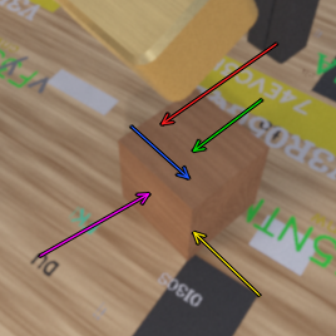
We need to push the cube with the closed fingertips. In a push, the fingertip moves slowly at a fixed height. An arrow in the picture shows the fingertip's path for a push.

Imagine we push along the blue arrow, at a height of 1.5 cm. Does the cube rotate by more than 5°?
No.
